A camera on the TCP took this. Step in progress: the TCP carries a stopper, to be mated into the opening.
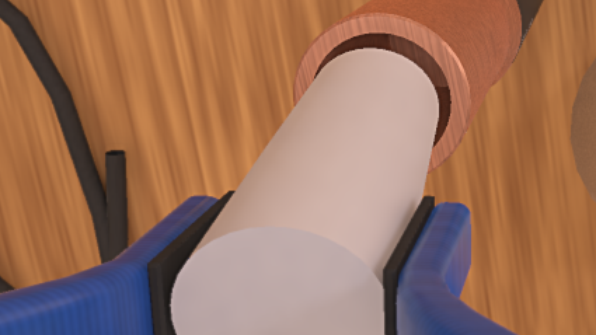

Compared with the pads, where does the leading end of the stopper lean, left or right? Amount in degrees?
Left, 3°
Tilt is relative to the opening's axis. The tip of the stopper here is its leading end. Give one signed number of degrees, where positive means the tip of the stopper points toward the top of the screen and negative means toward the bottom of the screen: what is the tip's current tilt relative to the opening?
10
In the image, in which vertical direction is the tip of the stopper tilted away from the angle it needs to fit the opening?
Up
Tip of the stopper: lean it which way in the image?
Right
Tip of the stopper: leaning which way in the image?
Left
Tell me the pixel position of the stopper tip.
(375, 106)
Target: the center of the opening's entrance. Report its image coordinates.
(381, 101)
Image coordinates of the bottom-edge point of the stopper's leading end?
(380, 162)
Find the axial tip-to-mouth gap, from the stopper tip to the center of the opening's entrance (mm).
3.0 mm
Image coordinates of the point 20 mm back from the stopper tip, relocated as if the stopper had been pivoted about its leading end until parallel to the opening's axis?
(332, 152)
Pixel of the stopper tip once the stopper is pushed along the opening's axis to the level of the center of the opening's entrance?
(380, 101)
